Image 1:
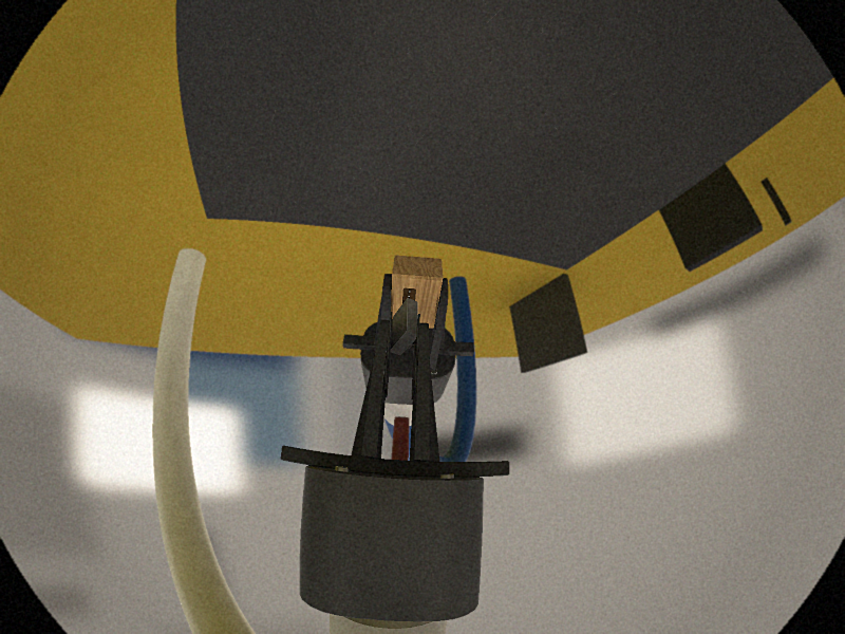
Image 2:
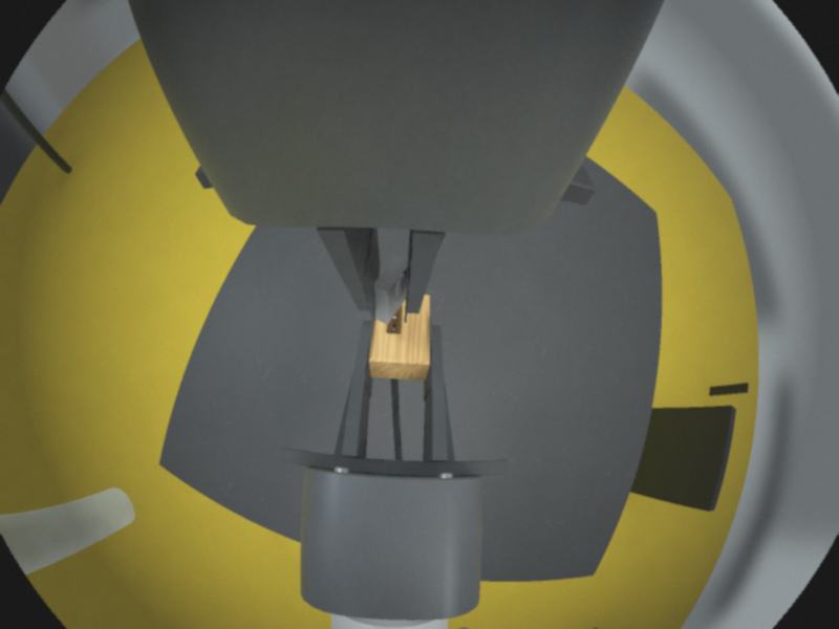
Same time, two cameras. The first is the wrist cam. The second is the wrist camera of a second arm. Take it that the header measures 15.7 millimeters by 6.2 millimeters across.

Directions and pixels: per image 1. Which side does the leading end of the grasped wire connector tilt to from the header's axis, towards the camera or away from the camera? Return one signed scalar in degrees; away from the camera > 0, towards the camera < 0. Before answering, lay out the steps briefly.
If it were straight, the grasped wire connector would be seen about 45° from end-on
It's seen about 46° from end-on
Its tail end leans 46 - 45 = 1° away from the camera, so its leading end points towards the camera
Answer: -1
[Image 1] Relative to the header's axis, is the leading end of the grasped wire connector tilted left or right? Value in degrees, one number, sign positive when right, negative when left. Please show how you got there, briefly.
Leading end at (404, 309)
20 mm back along its center line: (403, 343)
If it were straight, that would be at (402, 342)
The difference has a component of 0.7 px right
At about 2.36 px/mm, that's 0.7 / 2.36 = 0.3 mm
Its tail end leans asin(0.3 / 20) = 1° that way, so its leading end points left
Answer: -1
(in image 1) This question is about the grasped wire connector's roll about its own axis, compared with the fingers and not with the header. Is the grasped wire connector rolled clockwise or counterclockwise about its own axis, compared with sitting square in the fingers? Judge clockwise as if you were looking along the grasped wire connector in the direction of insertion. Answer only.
clockwise
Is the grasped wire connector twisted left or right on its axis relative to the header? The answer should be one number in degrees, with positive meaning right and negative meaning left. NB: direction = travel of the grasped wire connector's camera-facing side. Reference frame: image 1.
25
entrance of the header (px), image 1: (408, 300)
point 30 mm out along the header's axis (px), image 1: (406, 350)
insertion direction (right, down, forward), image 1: [0.00, -0.73, 0.69]
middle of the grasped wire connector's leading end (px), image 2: (390, 309)
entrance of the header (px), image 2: (394, 318)
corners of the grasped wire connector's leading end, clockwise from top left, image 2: (394, 293), (405, 299), (387, 325), (375, 319)
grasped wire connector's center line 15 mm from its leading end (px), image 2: (391, 283)
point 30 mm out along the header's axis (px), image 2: (396, 265)
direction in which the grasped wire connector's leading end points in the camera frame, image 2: [-0.10, 0.59, 0.80]
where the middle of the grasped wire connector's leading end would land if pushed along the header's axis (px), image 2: (390, 317)
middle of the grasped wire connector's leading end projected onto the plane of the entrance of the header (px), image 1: (405, 300)
